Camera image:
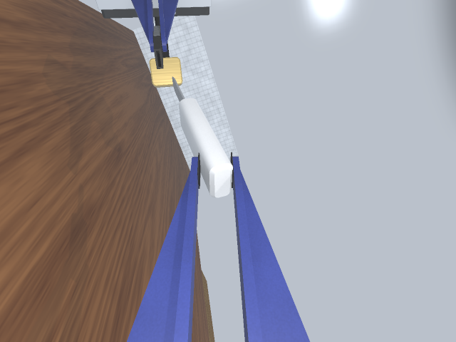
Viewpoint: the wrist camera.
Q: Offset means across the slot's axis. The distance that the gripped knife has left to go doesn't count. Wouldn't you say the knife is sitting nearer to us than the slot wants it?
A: No
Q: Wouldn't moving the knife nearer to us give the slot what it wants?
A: Yes
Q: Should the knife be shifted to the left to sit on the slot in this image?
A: Yes
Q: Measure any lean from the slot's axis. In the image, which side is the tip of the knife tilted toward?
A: Left
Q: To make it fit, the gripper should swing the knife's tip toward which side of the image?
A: Right
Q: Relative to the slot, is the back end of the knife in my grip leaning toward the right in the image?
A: Yes
